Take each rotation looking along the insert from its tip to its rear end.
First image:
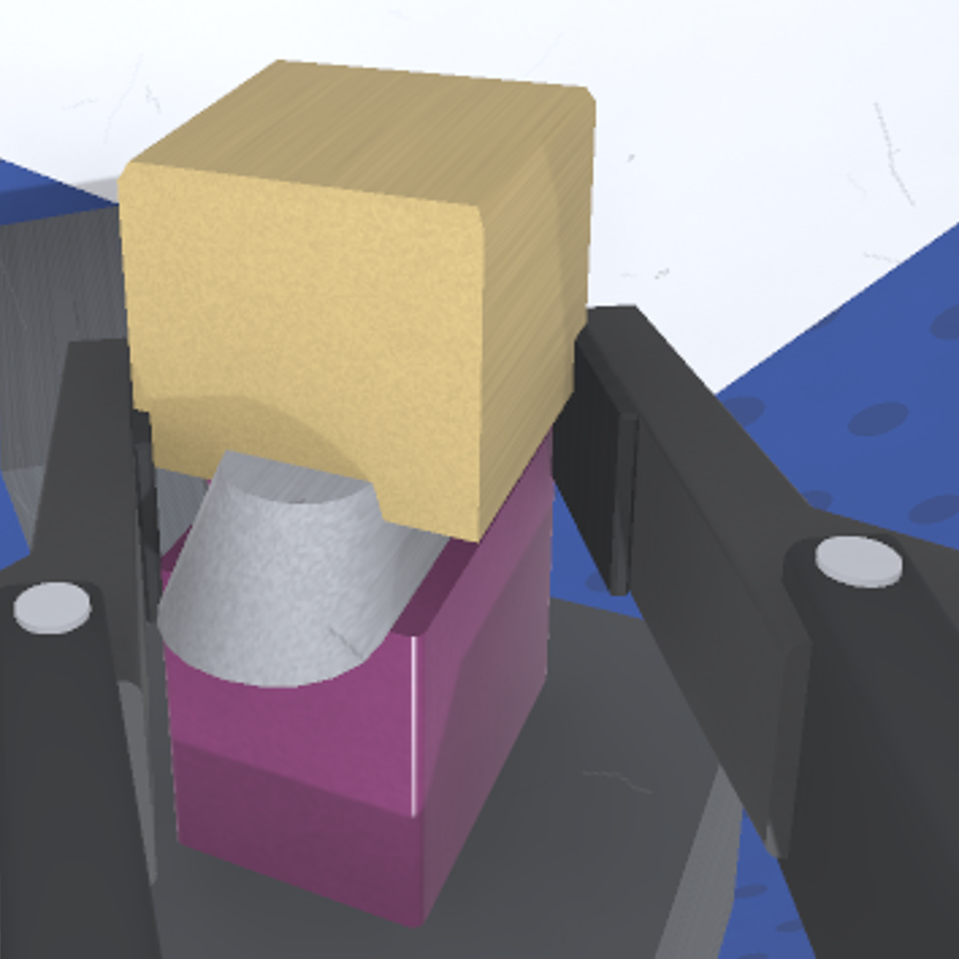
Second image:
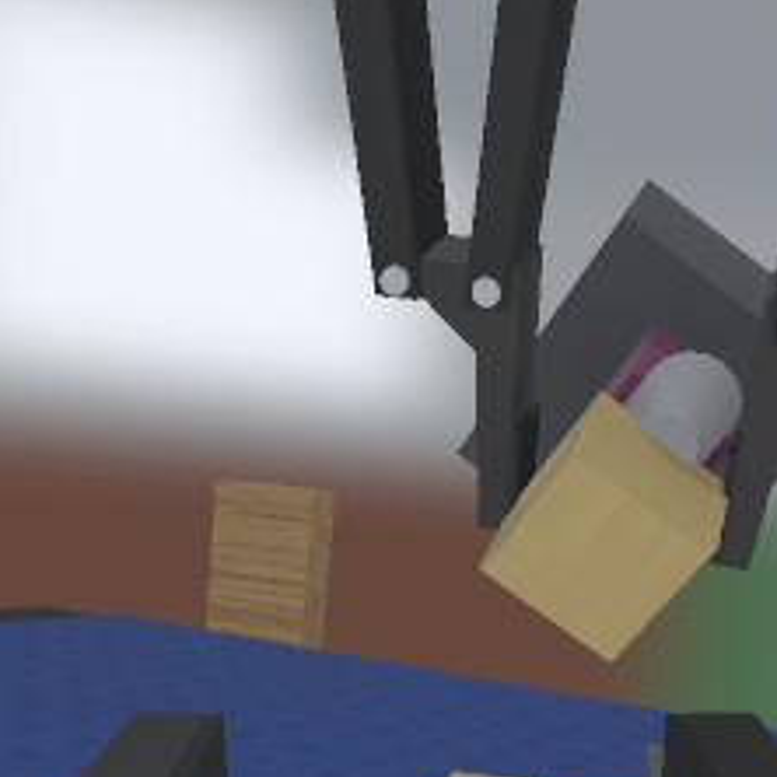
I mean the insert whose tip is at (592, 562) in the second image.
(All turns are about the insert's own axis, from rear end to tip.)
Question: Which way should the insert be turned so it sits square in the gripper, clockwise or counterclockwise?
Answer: Counterclockwise
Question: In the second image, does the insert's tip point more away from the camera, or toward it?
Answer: Toward
